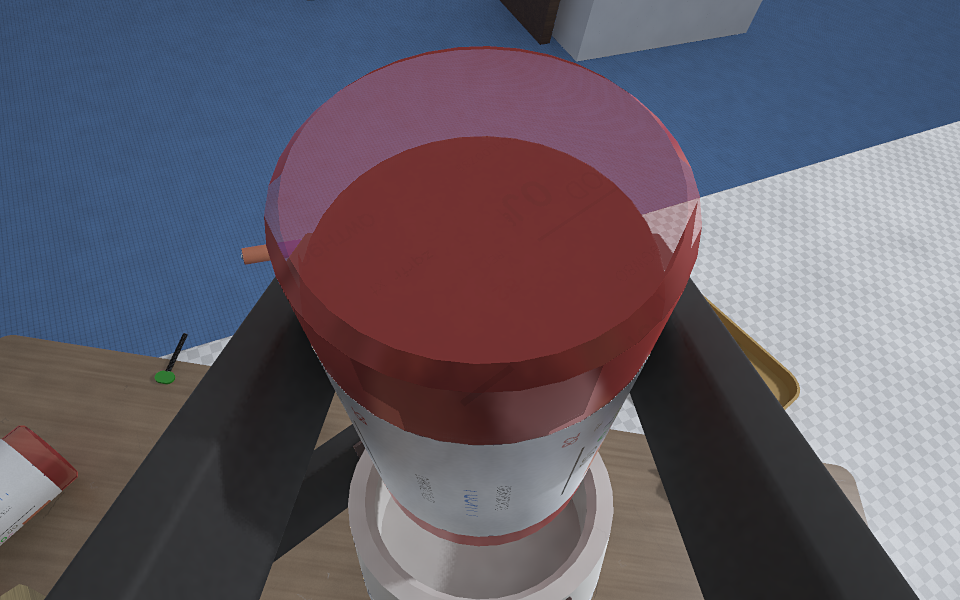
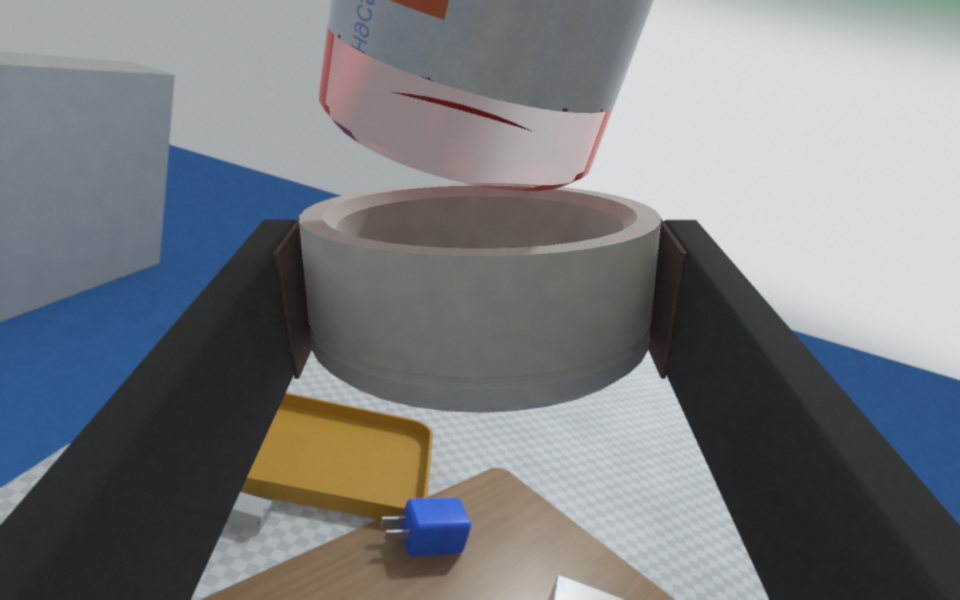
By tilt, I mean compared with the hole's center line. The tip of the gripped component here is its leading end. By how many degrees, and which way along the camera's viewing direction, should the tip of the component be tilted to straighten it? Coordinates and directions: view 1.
19° toward the camera
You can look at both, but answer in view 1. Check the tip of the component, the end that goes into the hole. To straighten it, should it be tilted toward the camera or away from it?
Toward the camera
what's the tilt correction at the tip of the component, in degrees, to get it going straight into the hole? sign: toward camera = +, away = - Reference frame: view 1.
+19°
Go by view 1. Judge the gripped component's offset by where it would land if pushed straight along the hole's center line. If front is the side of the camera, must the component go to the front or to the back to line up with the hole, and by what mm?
To the front, 5.3 mm.
